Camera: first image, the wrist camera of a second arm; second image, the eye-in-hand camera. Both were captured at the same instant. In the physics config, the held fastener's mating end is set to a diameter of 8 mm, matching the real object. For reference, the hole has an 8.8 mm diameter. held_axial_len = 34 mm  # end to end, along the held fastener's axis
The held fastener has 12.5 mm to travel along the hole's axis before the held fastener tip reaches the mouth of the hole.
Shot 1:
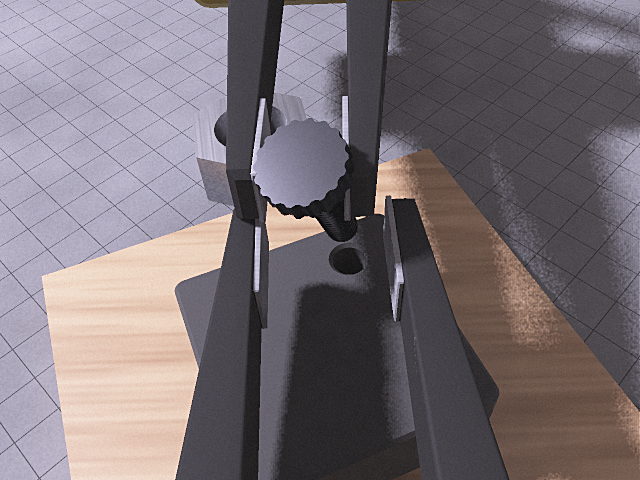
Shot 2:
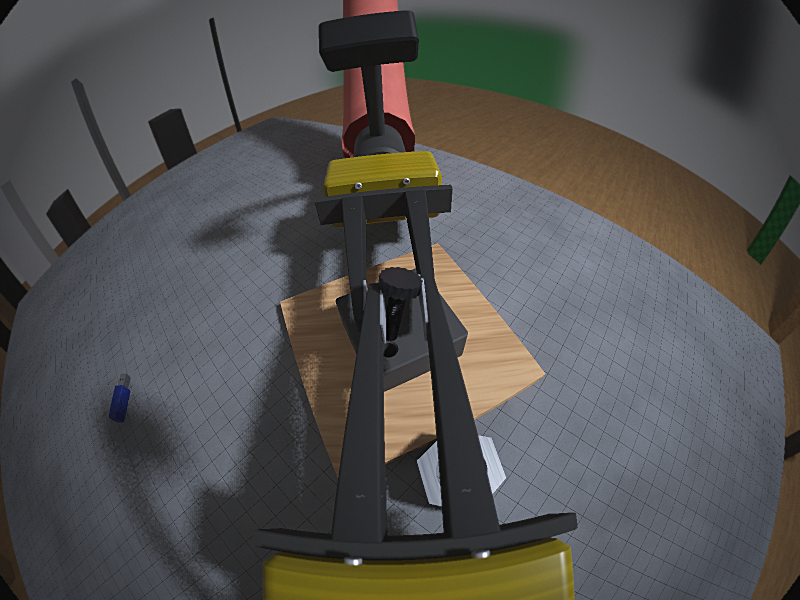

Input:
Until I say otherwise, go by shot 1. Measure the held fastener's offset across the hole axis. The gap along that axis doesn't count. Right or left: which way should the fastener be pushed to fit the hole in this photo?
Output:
It should be pushed to the right.
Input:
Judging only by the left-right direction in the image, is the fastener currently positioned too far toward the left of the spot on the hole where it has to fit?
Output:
Yes
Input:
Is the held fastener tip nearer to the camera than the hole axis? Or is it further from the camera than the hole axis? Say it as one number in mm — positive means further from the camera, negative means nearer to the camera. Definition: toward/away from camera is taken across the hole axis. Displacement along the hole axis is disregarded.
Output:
0
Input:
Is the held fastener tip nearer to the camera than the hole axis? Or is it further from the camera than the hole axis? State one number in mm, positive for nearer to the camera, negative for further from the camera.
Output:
0
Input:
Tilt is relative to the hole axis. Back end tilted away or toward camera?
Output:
toward
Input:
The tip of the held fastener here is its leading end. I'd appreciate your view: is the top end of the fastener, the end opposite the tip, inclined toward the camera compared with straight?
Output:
Yes
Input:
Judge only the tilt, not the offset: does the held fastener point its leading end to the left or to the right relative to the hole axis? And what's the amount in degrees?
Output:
right, 13 degrees
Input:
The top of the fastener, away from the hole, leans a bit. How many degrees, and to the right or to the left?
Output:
13° to the left
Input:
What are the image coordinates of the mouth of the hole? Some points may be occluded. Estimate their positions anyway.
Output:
(349, 258)
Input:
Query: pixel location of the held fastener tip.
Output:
(342, 227)
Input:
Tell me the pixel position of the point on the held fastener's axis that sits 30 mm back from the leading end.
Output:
(305, 170)
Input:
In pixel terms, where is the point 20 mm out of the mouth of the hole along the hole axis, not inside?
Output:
(348, 206)
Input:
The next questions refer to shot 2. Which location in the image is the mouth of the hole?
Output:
(388, 349)
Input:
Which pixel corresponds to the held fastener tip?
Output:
(389, 336)
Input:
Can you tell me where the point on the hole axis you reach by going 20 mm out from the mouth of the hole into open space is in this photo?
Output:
(385, 328)
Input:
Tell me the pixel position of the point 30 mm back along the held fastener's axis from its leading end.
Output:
(399, 284)
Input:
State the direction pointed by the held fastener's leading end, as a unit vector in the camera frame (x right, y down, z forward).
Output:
[-0.18, 0.83, 0.54]
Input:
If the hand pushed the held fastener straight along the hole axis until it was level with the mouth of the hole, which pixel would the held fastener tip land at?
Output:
(391, 348)
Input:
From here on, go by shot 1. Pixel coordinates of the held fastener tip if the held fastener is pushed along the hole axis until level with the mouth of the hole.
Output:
(343, 259)
